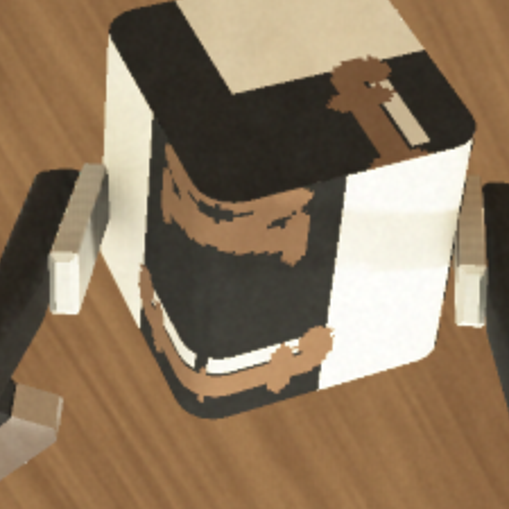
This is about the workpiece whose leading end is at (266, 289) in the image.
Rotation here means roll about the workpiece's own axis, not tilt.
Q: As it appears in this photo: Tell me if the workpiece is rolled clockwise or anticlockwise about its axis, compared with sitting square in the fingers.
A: Anticlockwise
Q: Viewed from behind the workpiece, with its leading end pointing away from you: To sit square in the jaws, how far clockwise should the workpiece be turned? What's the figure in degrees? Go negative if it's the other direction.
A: 27.3
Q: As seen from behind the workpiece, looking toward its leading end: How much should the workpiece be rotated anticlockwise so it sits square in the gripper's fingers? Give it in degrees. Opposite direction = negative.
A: -27.3
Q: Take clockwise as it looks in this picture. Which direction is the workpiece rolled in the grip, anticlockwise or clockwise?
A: Anticlockwise
